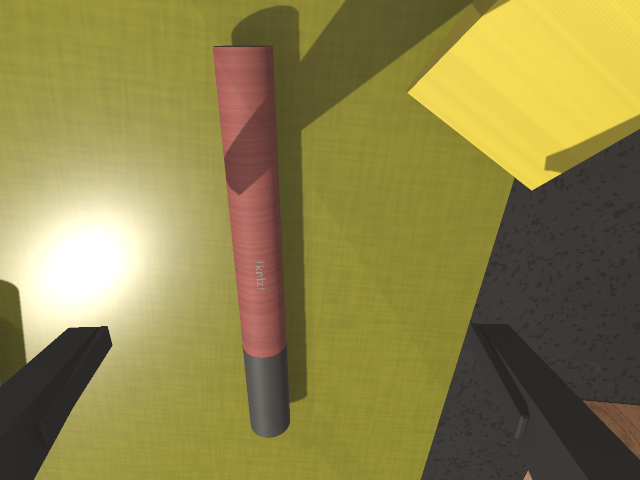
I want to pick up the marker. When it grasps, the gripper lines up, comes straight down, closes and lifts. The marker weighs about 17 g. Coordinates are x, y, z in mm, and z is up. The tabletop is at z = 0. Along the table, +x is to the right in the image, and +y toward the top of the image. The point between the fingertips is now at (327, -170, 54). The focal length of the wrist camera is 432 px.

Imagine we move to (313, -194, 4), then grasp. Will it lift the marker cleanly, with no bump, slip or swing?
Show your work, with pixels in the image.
Open fingertips: (144, 299) and (374, 298)
Their height above the table: 4 mm
Way in: clear.
The fingers overlap it by 12 mm from their tips.
Width at the pads: 15 mm
Once gripped, the pads press on it head-on.
Weight: about 17 g
Center of mass: (259, 273), 13 mm horizontally from the middle of where it's gripped
The pads can hold that.
Answer: Yes.
